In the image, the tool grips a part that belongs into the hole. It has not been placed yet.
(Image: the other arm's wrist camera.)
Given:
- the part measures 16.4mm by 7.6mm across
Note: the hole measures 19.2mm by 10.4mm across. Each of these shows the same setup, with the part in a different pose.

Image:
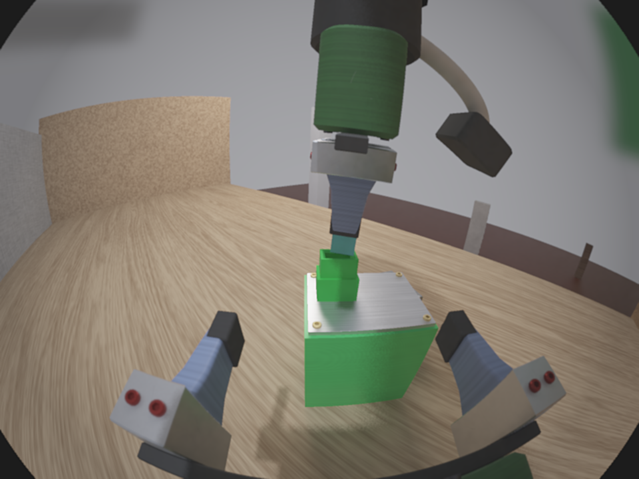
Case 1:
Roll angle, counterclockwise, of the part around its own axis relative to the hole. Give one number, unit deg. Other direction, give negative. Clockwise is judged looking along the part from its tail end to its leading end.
-14
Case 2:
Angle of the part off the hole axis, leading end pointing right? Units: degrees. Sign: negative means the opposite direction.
-3
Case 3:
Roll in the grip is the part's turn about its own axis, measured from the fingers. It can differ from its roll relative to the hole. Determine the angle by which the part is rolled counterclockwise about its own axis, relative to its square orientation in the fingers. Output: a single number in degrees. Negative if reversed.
0
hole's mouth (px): (338, 254)
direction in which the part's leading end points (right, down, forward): [-0.08, 0.88, 0.48]
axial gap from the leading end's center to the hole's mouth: 2.1 mm

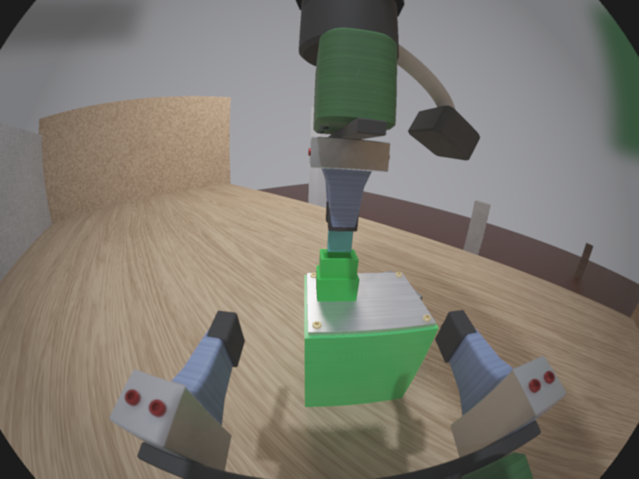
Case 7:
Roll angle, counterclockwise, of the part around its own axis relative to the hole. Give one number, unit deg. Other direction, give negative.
0
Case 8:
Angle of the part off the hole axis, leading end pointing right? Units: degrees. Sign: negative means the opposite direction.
0
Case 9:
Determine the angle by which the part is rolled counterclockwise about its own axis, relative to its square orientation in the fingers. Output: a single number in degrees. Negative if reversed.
0
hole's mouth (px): (338, 254)
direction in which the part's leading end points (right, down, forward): [-0.04, 0.93, 0.38]
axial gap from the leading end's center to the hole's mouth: 3.2 mm

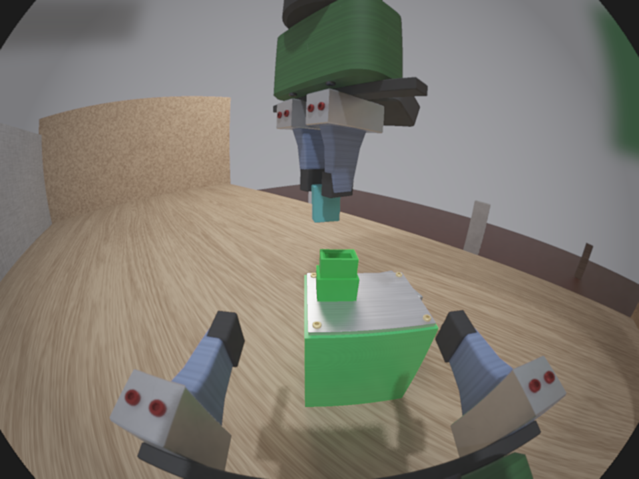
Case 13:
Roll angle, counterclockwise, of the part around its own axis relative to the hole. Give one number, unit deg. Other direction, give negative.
10
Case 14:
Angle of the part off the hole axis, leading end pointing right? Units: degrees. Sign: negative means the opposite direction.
2
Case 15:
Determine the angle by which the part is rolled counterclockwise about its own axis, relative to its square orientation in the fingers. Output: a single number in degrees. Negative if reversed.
-26
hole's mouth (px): (338, 254)
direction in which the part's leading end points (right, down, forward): [0.01, 0.93, 0.37]
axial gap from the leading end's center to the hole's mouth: 26.0 mm

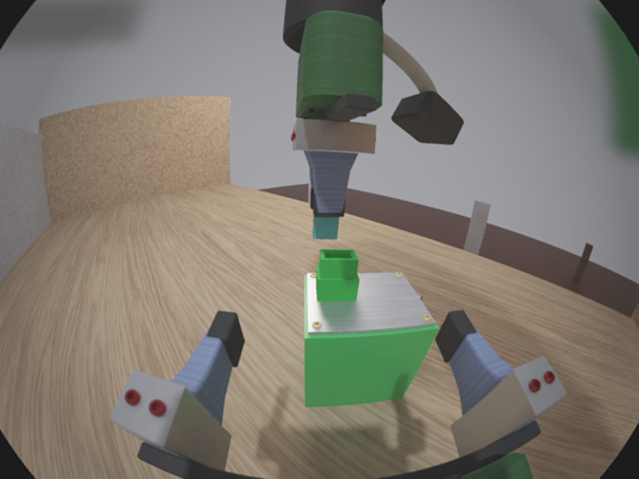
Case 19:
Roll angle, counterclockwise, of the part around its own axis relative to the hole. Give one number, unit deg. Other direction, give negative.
1
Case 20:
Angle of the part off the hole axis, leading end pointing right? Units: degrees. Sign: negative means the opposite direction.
-1
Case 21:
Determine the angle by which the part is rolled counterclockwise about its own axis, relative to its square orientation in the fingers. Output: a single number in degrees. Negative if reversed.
-4
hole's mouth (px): (338, 254)
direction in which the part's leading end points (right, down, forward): [-0.06, 0.93, 0.37]
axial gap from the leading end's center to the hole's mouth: 12.5 mm

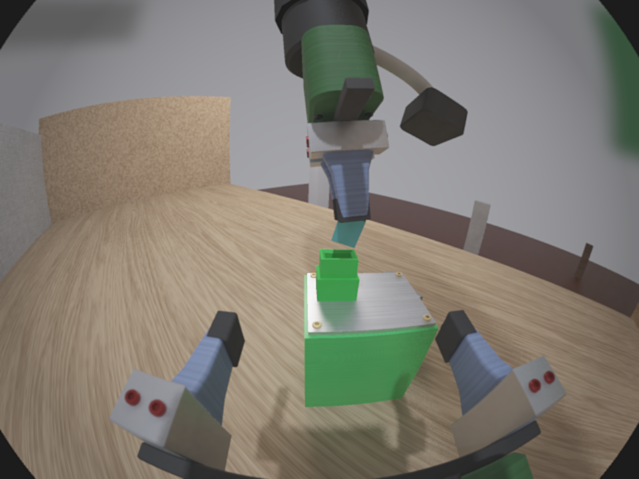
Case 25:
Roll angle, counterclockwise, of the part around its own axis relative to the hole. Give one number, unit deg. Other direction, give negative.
-15
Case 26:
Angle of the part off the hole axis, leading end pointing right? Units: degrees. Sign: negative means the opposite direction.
-13
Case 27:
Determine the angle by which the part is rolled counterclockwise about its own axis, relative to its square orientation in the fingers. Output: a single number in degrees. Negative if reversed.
-9
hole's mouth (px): (338, 254)
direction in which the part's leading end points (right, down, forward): [-0.22, 0.74, 0.63]
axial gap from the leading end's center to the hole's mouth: 11.3 mm

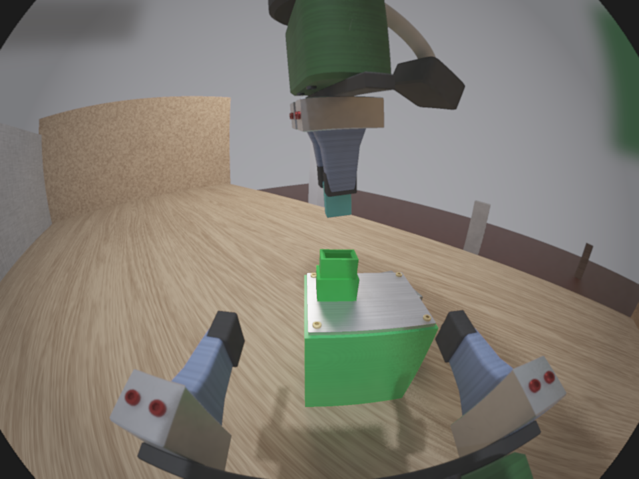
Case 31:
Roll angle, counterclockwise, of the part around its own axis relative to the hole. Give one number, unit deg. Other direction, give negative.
6
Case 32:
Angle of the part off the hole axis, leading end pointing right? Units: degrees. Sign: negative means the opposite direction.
5
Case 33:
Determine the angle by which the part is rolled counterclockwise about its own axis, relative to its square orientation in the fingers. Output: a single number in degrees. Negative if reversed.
-4
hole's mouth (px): (338, 254)
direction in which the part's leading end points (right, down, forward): [0.07, 0.85, 0.52]
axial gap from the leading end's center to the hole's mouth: 28.4 mm

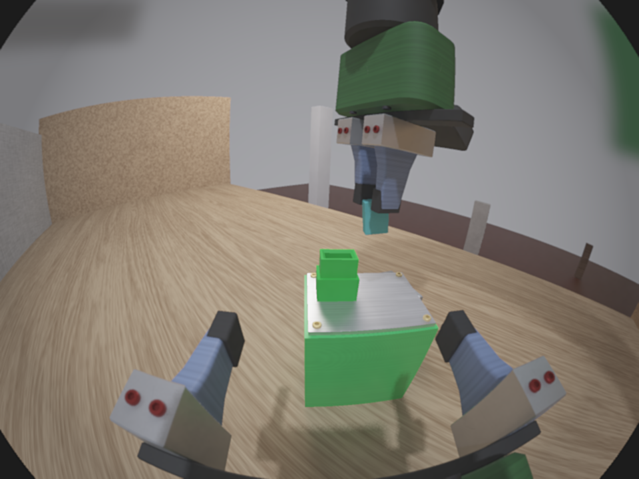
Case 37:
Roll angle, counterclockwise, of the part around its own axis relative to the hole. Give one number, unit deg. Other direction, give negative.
0
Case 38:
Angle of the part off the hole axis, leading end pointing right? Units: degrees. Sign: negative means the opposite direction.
7
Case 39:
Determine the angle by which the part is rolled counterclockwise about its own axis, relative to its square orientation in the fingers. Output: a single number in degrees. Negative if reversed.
-22
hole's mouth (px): (338, 254)
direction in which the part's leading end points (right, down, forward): [0.08, 0.92, 0.39]
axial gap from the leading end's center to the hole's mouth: 17.0 mm

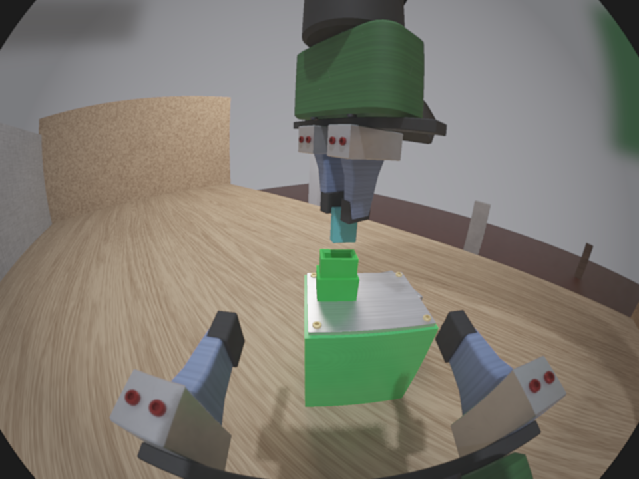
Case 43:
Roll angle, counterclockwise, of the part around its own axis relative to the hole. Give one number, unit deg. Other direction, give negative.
8
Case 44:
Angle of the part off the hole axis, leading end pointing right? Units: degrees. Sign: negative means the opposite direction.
1
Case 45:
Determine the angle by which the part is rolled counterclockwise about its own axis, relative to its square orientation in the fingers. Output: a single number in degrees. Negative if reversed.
-25
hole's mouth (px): (338, 254)
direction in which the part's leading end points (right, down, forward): [-0.03, 0.95, 0.31]
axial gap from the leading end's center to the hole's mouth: 10.8 mm
